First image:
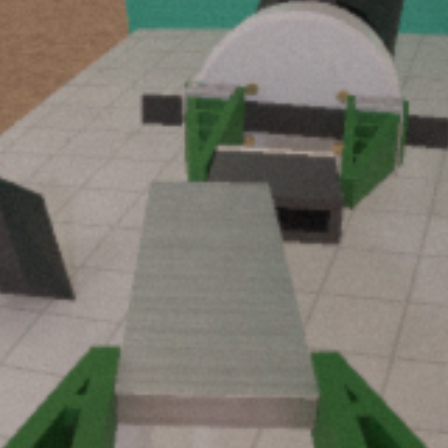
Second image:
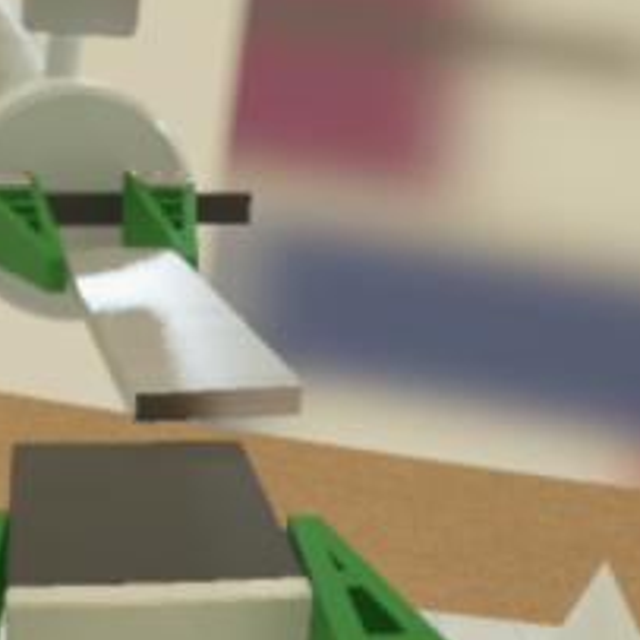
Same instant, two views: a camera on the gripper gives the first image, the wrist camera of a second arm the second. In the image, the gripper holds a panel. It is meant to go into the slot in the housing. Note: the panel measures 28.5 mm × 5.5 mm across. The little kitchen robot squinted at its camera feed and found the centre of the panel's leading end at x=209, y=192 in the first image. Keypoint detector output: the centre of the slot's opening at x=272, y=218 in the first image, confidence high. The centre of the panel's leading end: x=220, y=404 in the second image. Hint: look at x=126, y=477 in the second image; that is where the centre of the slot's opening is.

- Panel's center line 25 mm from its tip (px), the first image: x=210, y=228
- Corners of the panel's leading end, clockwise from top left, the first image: x=151, y=179, x=268, y=183, x=267, y=205, x=150, y=201
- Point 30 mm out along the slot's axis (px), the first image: x=270, y=262
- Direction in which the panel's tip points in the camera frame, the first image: [-0.03, -0.34, 0.94]
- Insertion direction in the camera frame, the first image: [0.07, -0.34, 0.94]
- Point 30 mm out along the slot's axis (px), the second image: x=112, y=405
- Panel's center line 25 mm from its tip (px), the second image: x=184, y=354
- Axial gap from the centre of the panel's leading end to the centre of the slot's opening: 9 mm
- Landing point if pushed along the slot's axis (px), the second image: x=229, y=425
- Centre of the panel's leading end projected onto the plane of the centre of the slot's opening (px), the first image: x=212, y=182
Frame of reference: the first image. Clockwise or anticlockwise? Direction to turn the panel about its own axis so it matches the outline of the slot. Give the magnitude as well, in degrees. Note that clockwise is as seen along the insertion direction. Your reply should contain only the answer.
0 deg
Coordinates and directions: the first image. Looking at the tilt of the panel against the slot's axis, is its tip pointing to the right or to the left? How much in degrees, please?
5 deg left
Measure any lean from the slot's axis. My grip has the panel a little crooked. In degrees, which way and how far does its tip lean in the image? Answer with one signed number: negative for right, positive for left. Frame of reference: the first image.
5°
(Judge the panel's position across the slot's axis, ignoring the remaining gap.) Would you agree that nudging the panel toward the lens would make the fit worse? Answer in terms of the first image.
Yes
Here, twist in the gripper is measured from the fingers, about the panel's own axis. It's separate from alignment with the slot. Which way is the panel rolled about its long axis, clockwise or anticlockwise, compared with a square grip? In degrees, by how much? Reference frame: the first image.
0 deg
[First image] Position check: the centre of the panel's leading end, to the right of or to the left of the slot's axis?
Left
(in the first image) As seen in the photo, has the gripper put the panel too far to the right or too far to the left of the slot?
It has put it too far to the left.
